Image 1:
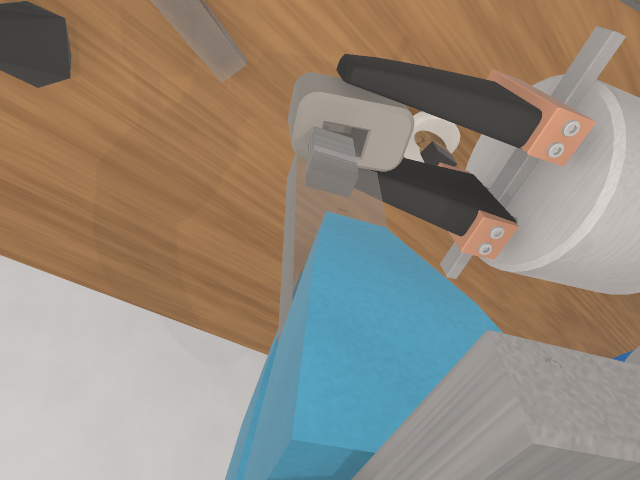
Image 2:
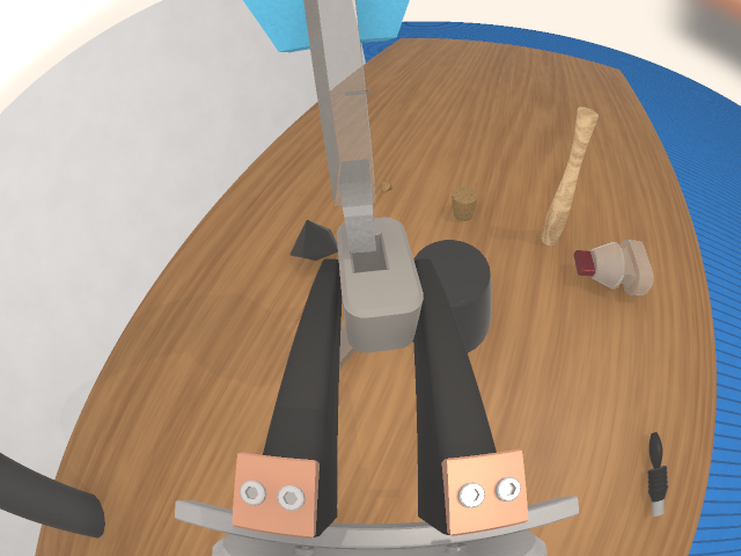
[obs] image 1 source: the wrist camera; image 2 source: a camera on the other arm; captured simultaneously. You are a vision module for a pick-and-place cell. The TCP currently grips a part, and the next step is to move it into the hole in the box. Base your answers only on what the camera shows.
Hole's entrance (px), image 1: (343,141)
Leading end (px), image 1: (329,142)
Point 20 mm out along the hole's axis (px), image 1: (353,168)
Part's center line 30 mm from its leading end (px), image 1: (332,191)
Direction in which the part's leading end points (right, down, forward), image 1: [0.00, -0.62, 0.78]
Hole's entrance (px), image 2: (367,251)
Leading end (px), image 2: (363,238)
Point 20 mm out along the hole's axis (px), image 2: (366,199)
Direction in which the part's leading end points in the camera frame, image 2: [0.08, 0.68, 0.73]
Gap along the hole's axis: 0.9 mm
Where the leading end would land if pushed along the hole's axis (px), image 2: (363,240)
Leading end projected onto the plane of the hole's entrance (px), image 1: (329,141)
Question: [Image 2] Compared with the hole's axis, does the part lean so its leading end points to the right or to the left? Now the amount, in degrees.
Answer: Right, 4 deg
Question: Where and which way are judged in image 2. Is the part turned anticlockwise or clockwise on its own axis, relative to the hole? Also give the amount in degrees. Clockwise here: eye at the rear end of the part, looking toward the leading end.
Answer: Clockwise, 6 deg
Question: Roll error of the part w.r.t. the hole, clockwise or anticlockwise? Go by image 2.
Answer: Clockwise
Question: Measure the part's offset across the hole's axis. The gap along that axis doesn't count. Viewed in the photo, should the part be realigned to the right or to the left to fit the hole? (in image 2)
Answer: Right
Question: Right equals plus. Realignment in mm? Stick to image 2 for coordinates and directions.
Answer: 1.3 mm
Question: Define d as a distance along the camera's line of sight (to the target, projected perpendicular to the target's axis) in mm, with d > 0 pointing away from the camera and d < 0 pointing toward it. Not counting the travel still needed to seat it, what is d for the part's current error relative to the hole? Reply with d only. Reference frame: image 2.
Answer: 4.5
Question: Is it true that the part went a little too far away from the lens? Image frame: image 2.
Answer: Yes
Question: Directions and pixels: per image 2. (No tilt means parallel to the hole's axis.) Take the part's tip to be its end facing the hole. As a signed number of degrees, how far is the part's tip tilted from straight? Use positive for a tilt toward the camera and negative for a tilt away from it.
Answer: +5°
